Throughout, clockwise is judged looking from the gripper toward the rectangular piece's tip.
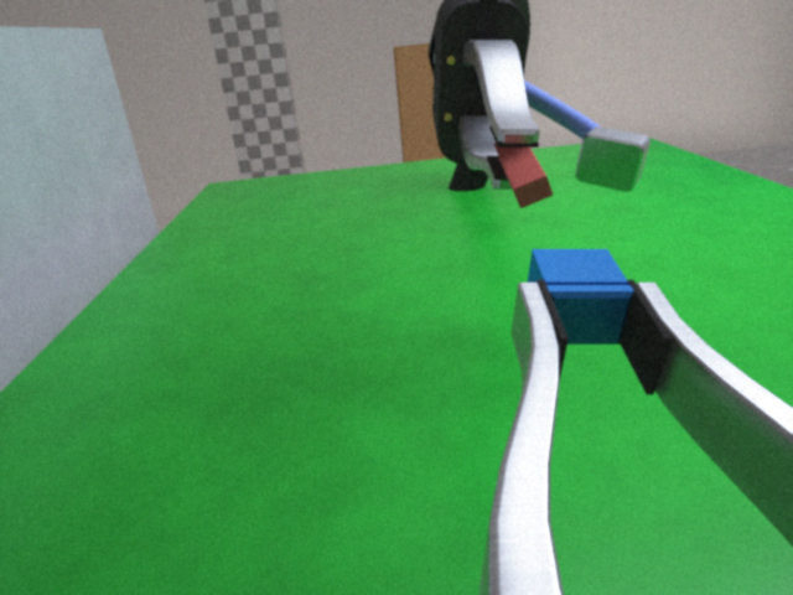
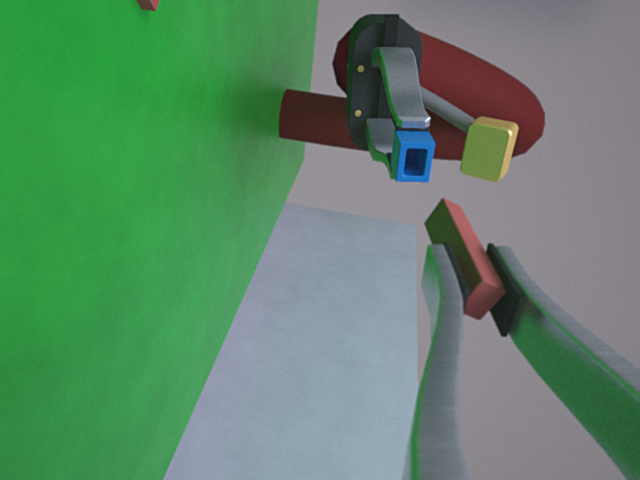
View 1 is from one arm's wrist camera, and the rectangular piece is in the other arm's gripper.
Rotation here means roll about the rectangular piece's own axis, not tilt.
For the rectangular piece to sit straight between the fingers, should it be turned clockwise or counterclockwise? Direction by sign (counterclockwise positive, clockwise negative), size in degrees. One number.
25.3
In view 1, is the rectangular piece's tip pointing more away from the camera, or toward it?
toward
